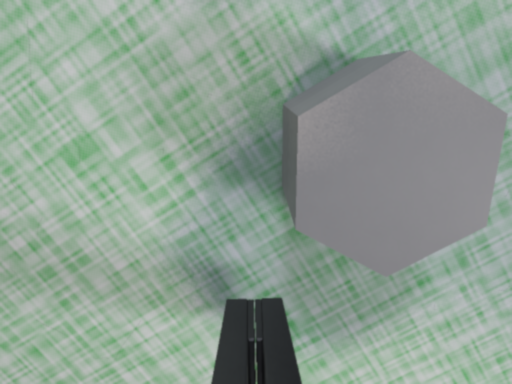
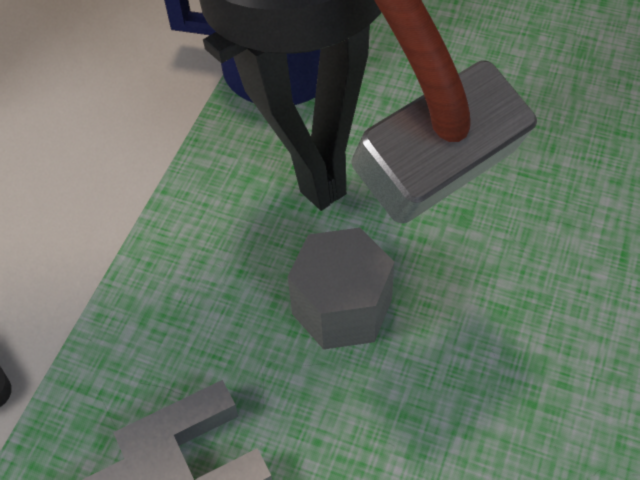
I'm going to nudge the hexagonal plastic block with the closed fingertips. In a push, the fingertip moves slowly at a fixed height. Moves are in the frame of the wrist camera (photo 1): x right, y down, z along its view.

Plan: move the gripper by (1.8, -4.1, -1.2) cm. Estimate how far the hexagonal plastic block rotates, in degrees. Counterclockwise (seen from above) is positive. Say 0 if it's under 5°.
-7

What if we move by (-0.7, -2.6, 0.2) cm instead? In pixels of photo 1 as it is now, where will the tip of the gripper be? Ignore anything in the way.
(232, 237)

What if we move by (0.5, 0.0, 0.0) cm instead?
(271, 321)

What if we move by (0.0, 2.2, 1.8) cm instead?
(256, 365)

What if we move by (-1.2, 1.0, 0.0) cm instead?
(215, 353)
